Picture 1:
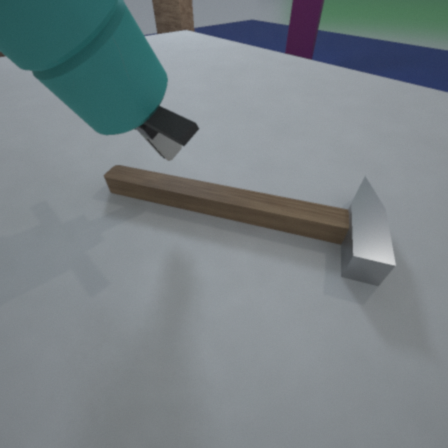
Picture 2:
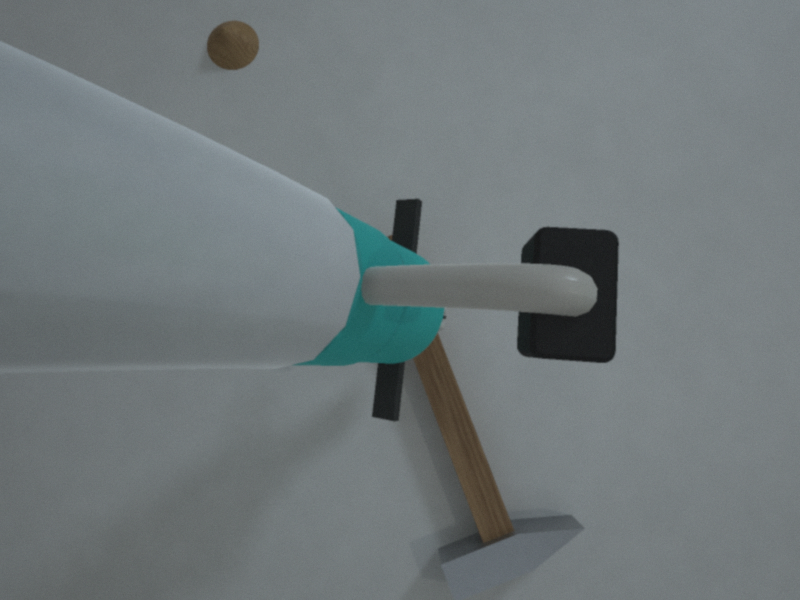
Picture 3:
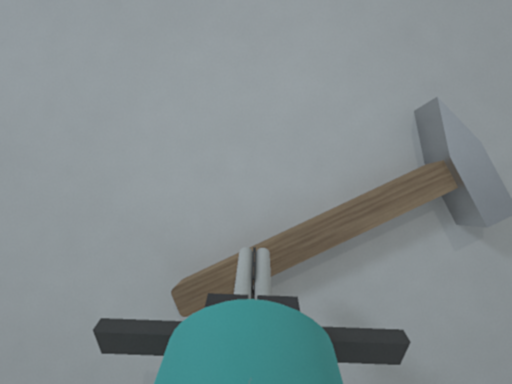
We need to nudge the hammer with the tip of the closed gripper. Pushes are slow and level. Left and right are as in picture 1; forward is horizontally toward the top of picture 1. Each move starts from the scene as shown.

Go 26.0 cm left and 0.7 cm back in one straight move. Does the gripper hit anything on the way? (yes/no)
no

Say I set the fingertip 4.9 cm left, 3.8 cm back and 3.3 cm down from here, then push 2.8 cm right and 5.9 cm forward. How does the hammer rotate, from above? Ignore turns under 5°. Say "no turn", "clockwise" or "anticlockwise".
clockwise

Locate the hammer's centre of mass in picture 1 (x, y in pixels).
(341, 226)

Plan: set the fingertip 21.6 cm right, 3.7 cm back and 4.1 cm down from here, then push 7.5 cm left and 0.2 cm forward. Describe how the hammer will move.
It slides, and turns counterclockwise by about 45° (seen from above).

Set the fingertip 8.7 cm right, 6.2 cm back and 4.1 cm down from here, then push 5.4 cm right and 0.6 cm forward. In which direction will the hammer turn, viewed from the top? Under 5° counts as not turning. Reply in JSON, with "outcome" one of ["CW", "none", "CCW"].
{"outcome": "CW"}

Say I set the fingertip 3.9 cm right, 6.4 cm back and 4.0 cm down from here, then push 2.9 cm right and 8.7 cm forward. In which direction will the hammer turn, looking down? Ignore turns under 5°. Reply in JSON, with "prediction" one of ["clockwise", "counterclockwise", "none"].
{"prediction": "clockwise"}

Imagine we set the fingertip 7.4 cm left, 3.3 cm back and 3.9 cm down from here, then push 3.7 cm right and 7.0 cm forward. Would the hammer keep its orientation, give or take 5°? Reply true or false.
false
